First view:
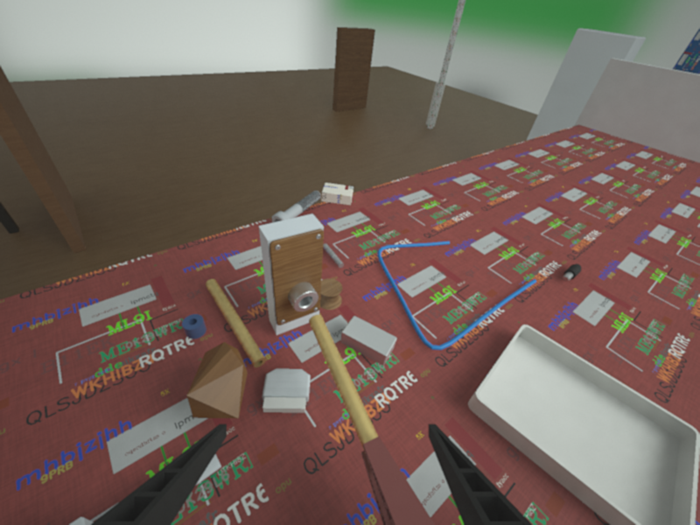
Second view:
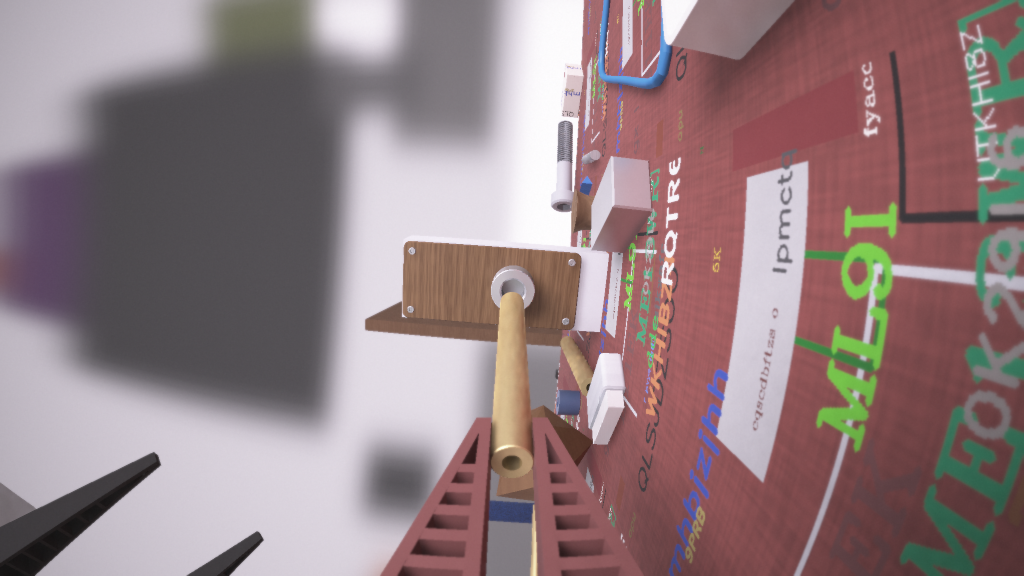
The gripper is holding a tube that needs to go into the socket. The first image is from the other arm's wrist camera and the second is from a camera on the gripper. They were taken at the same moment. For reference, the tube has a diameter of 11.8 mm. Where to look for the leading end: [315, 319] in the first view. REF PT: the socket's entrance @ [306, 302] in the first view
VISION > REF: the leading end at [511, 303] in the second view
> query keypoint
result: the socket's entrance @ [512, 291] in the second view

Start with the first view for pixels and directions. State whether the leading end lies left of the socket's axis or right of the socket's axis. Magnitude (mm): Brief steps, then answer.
Leading end at [315, 319], socket at [306, 302]
Gap along the axis ≈ 20.9 mm
Pushed straight in, it lands at [305, 302]
Its miss has a component of 1.3 px left
Scale that way ≈ 1.14 px/mm
Offset = 1.3 / 1.14 = 1.1 mm
Final answer: left, 1.1 mm
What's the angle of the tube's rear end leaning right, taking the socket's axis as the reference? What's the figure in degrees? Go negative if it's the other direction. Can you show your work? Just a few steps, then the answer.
Leading end at [315, 319]
50 mm back along its center line: [338, 369]
If it were straight, that would be at [344, 366]
The difference has a component of 7.2 px left
At about 1.35 px/mm, that's 7.2 / 1.35 = 5.3 mm
Its rear end leans asin(5.3 / 50) = 6° that way, so its leading end points right
Final answer: -6
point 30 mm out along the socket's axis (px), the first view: [321, 326]
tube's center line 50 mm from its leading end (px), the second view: [511, 347]
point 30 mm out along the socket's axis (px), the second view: [511, 305]
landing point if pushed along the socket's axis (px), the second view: [512, 293]
